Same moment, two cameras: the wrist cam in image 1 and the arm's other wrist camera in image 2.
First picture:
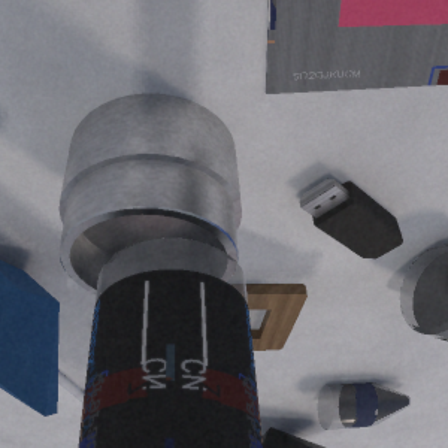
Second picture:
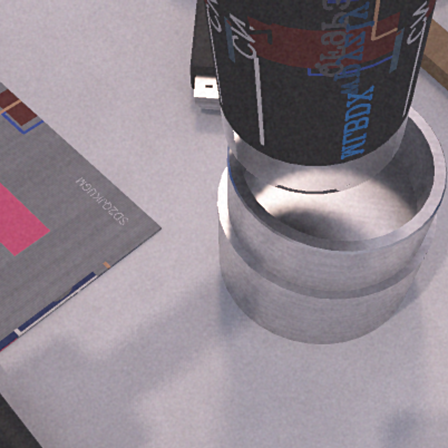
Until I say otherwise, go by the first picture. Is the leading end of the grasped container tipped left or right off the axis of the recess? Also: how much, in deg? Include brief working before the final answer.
Leading end at (171, 282)
30 mm back along its center line: (171, 387)
If it were straight, that would be at (171, 394)
The difference has a component of 0.6 px left
At about 4.64 px/mm, that's 0.6 / 4.64 = 0.1 mm
Its rear end leans asin(0.1 / 30) = 0° that way
Answer: 0 deg

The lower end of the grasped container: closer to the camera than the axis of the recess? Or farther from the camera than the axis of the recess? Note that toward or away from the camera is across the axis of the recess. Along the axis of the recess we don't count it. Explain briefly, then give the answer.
The first picture: leading end at (171, 282), recess at (148, 263)
The second picture: leading end at (313, 122), recess at (338, 158)
Let g be the gap along the axis, d the offset away from the first picture's camera, and s the offset to the right in the first picture
s ≈ 6.0 mm
In the first picture it looks 4.4 mm out along the axis: 0.83 g + 0.56 d - 0.01 s = 4.4
In the second picture it looks -6.5 mm across the axis (right is positive): 0.61 d - 0.79 s = -6.5
Solving: g = 7.3 mm, d = -2.9 mm
Answer: closer

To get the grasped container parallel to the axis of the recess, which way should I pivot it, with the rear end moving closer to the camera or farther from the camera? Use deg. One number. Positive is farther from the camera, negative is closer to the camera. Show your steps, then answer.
If it were straight, the grasped container would be seen about 58° from end-on
It's seen about 51° from end-on
Its rear end leans 58 - 51 = 7° closer to the camera, so its leading end points farther from the camera
Answer: +7
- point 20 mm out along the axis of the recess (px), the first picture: (146, 331)
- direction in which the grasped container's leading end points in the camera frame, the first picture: [0.00, -0.53, 0.85]
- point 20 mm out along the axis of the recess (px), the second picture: (354, 86)
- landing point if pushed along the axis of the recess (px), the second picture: (309, 146)
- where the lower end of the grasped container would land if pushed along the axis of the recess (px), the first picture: (171, 258)

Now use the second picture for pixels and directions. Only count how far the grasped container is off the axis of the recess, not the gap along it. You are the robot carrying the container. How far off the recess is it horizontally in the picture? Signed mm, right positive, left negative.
-6.4 mm

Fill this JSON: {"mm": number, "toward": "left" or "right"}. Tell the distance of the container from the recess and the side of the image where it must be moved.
{"mm": 6.4, "toward": "right"}

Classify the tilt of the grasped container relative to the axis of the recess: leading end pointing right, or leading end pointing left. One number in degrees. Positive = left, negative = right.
-4

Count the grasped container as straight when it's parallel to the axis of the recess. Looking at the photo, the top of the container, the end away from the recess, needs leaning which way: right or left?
right
